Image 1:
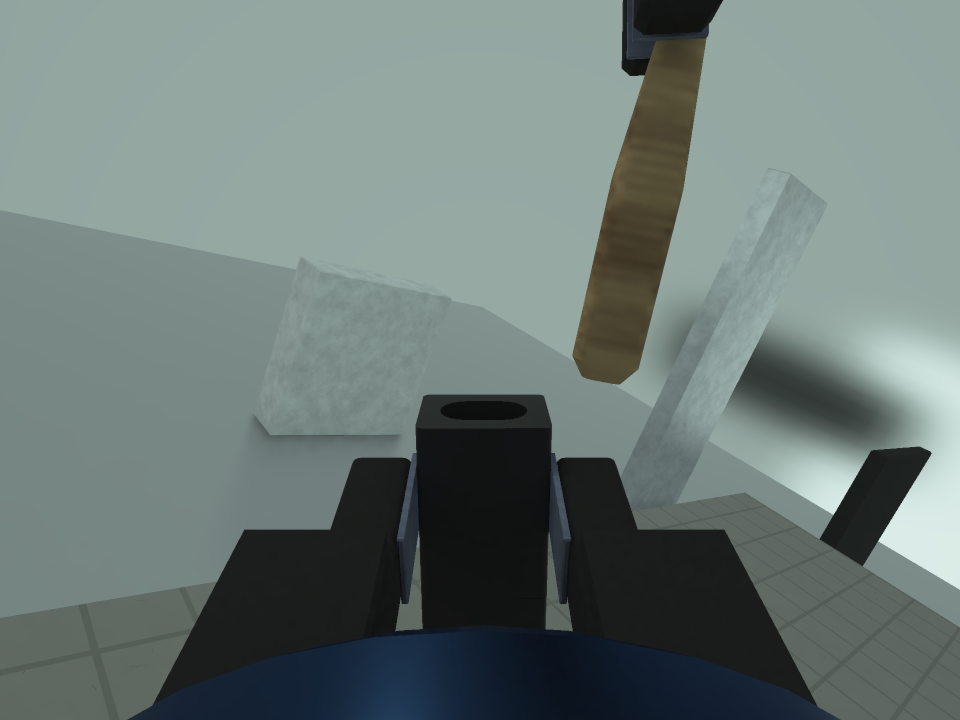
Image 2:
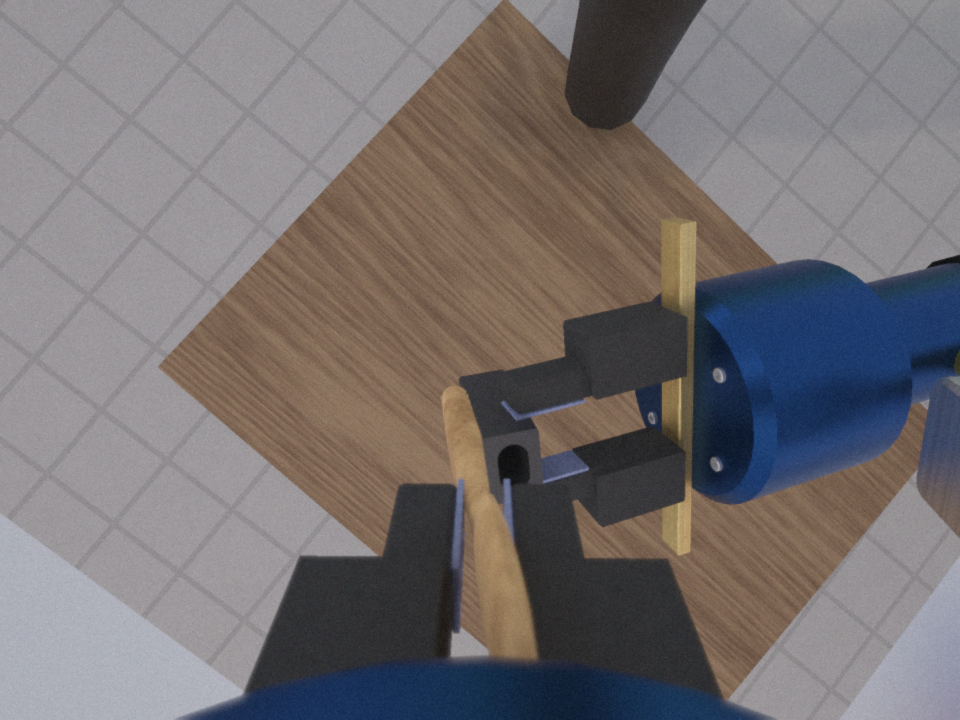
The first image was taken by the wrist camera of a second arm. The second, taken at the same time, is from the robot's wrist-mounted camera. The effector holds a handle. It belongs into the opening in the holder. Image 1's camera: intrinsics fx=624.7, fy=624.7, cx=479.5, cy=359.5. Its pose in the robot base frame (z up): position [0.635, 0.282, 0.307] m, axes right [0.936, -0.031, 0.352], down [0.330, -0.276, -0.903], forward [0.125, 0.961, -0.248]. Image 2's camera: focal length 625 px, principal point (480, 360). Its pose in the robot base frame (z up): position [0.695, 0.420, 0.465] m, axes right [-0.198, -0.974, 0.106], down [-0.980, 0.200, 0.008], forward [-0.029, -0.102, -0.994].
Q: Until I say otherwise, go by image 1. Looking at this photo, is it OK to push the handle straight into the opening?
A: Not yet. Tilt the handle's back end 10° left and 4° towards the camera, pivoting on its leading end. Turn it 2° counterclockwise, as seen from its back end. Shift the handle 23.8 mm left and 18.5 mm towards the camera. Then push it straight in.
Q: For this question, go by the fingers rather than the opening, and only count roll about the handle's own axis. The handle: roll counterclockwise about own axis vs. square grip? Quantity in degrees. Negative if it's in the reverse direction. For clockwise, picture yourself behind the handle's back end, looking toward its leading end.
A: 6
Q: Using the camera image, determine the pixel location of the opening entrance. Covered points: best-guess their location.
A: (483, 410)
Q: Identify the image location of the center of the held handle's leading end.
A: (601, 379)
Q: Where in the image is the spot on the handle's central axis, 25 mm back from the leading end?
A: (627, 265)
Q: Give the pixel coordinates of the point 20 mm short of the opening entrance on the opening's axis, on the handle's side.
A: (483, 309)
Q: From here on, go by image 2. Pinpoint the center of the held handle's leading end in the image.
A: (455, 406)
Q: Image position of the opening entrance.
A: (514, 467)
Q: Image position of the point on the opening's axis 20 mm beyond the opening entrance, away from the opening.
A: (529, 503)
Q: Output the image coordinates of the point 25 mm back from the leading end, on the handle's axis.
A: (461, 431)
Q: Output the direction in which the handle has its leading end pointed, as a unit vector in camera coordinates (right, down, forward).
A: [-0.10, -0.19, 0.98]
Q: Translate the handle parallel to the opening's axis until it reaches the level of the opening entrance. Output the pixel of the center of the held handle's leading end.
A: (454, 404)
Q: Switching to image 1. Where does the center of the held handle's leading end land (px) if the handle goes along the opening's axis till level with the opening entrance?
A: (600, 383)
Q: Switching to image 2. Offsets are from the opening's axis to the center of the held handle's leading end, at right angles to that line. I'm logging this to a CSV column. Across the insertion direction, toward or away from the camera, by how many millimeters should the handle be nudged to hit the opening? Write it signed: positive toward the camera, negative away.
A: -28.4
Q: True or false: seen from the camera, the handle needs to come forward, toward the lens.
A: False
